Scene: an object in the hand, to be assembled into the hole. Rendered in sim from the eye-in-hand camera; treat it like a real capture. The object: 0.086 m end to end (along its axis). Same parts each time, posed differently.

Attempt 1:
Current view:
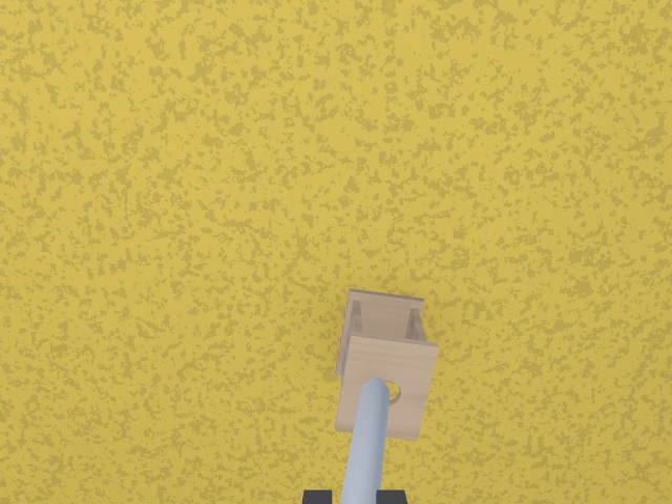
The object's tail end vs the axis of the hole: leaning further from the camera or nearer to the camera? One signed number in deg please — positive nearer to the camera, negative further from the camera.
3
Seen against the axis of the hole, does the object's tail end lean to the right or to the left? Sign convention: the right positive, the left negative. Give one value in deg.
-7
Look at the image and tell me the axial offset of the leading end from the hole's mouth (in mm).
0 mm

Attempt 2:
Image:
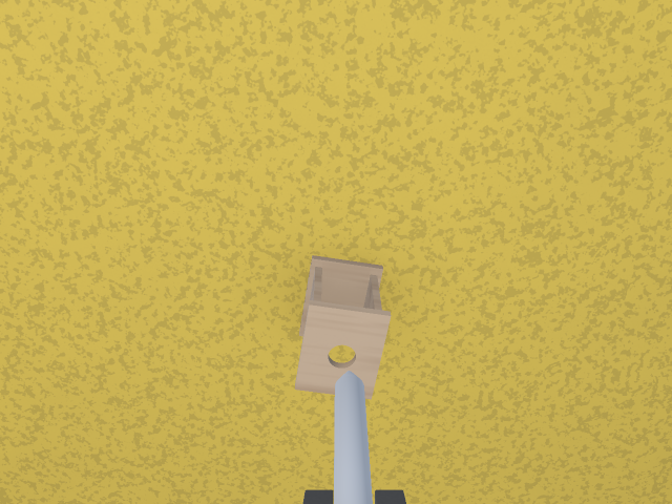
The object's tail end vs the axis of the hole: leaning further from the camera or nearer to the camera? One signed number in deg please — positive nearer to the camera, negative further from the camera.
6
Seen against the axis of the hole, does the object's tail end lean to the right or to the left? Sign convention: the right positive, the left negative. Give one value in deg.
0
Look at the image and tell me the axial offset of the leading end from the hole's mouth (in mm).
19 mm
